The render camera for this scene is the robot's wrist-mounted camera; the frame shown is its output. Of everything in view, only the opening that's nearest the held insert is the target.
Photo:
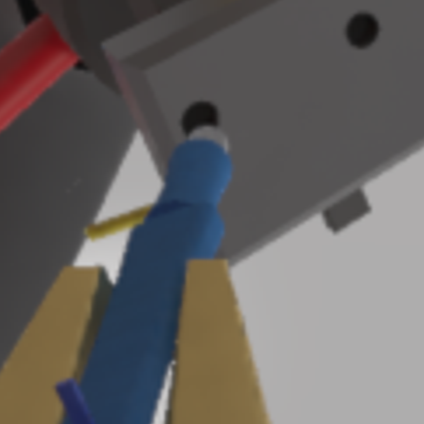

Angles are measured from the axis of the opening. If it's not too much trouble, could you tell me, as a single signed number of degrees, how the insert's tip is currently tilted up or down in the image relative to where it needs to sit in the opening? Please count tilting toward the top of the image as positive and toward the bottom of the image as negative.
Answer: +13°

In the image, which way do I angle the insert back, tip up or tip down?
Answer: Tip down

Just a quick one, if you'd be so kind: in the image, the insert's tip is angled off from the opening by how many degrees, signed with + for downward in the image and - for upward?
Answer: -13°

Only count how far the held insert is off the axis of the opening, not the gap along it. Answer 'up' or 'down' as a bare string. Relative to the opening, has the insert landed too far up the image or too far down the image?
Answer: up

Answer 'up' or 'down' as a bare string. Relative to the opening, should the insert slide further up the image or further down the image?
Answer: down

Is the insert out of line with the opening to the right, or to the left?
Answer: left

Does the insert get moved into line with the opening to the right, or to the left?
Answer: right

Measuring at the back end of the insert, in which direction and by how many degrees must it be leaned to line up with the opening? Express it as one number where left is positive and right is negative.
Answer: -25°
